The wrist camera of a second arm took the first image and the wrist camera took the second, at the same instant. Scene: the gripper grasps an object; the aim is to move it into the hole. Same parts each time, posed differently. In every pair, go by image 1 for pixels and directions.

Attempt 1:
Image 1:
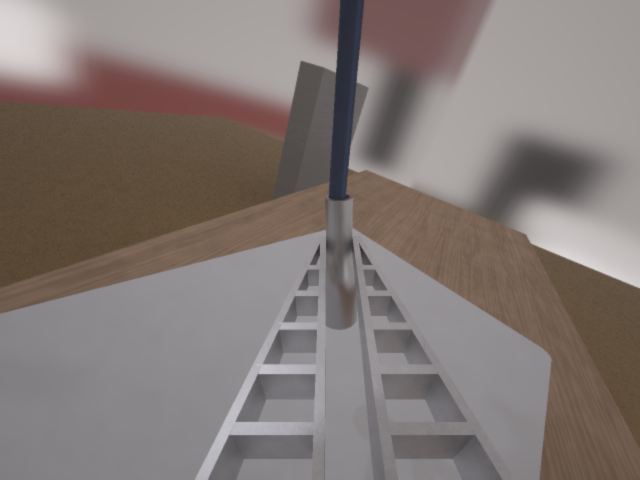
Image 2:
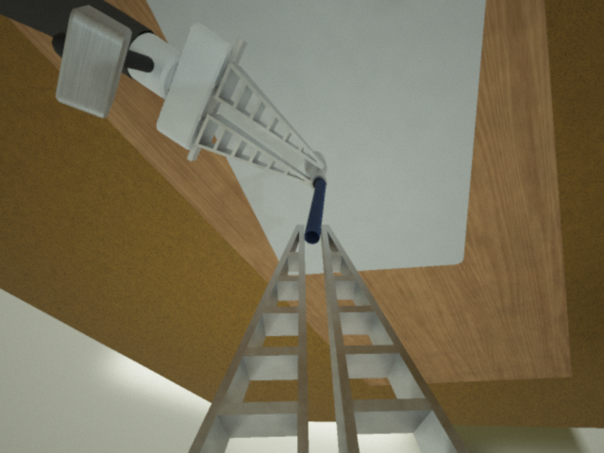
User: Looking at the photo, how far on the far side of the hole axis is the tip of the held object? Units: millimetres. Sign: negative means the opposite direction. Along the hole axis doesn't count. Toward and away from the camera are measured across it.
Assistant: 1.6
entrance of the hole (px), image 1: (339, 196)
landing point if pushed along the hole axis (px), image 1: (337, 195)

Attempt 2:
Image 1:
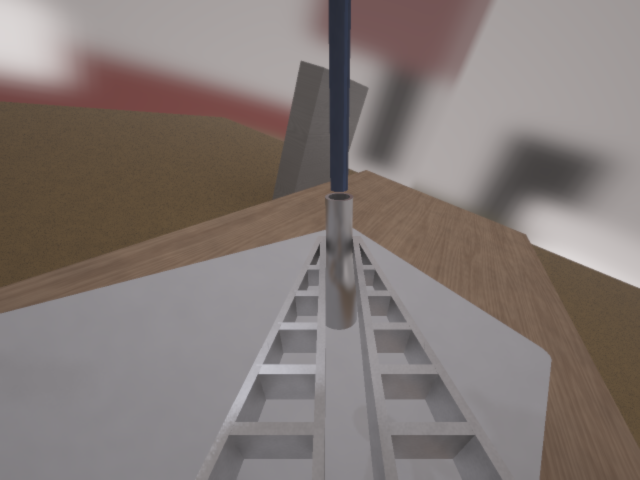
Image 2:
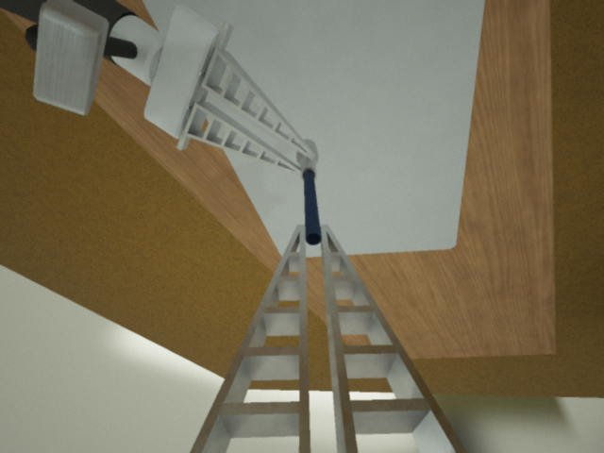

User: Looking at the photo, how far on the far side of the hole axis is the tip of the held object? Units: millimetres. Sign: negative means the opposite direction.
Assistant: 0.0
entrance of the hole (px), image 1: (339, 196)
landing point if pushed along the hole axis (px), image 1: (339, 196)

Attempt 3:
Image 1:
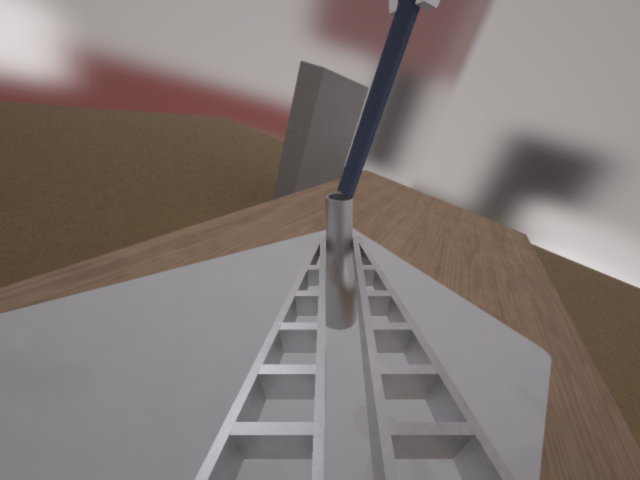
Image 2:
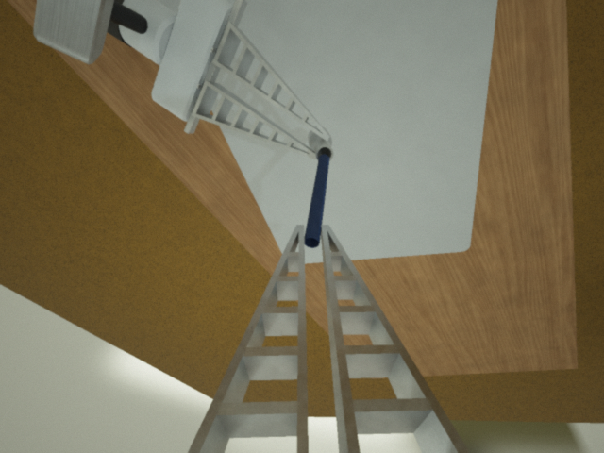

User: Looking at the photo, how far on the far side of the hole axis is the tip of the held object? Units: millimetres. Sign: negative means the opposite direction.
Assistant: 2.1
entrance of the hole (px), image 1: (339, 196)
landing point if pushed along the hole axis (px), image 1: (345, 195)

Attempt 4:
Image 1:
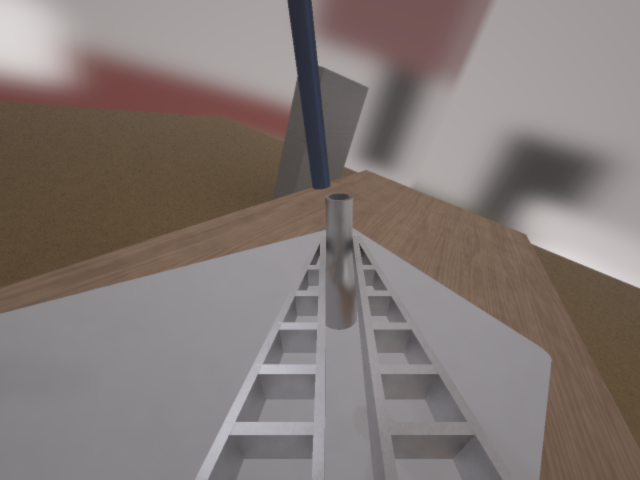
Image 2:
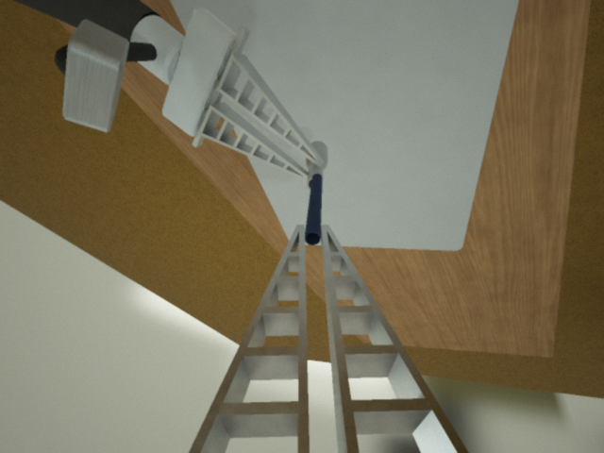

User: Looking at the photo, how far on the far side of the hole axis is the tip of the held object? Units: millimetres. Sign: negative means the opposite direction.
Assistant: -3.7
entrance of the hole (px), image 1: (339, 196)
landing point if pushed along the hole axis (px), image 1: (321, 198)

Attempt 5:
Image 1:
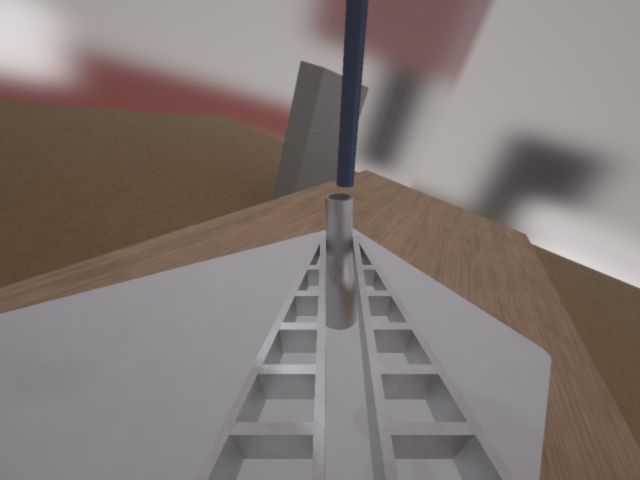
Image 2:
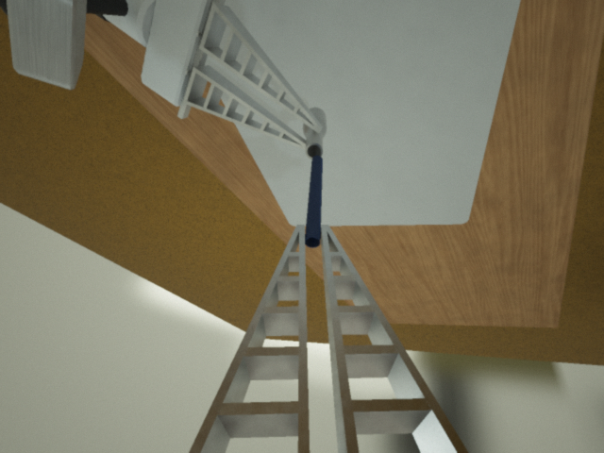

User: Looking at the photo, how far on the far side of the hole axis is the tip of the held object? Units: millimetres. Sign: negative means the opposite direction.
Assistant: 6.2
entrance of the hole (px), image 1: (339, 196)
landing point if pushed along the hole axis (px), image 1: (344, 193)

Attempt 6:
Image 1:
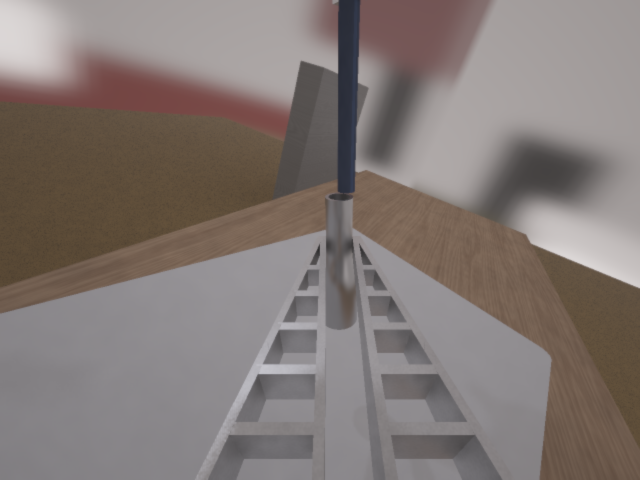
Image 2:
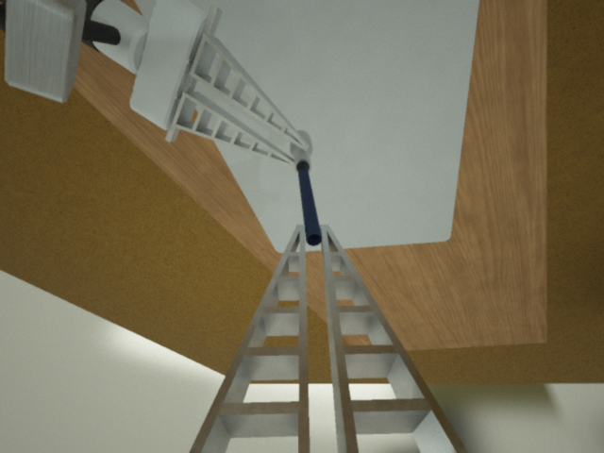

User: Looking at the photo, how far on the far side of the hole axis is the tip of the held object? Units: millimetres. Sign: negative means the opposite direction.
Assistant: 3.2
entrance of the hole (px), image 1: (339, 196)
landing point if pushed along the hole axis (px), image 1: (346, 194)
